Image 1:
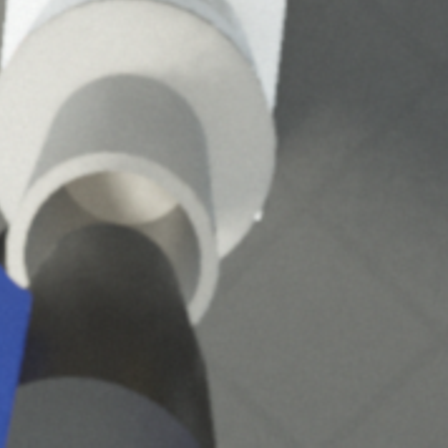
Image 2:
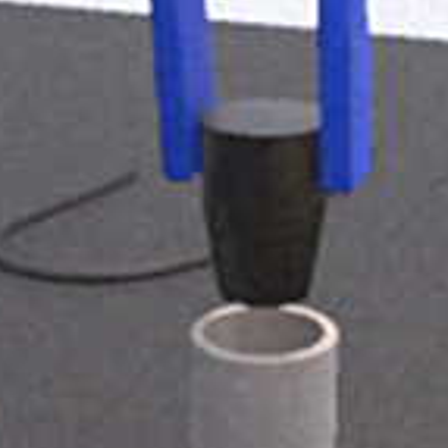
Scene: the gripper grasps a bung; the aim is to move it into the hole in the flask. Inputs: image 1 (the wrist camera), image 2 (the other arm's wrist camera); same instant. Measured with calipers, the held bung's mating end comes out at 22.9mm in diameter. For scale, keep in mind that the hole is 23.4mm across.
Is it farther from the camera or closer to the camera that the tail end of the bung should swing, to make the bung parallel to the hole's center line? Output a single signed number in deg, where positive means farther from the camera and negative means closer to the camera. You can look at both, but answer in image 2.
0

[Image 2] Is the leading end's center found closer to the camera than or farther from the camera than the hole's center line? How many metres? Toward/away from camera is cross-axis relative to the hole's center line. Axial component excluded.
0.000 m
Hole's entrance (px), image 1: [111, 258]
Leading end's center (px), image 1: [107, 292]
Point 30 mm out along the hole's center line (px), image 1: [89, 421]
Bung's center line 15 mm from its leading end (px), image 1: [96, 373]
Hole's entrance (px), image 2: [264, 330]
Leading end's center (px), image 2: [264, 291]
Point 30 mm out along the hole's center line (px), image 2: [264, 179]
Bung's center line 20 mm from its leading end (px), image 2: [264, 189]
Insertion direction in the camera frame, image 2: [-0.03, 0.92, 0.40]
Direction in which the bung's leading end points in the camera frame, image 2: [-0.03, 0.92, 0.40]
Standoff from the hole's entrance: 0.008 m
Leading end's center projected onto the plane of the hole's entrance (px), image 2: [264, 331]
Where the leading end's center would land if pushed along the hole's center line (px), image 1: [112, 258]
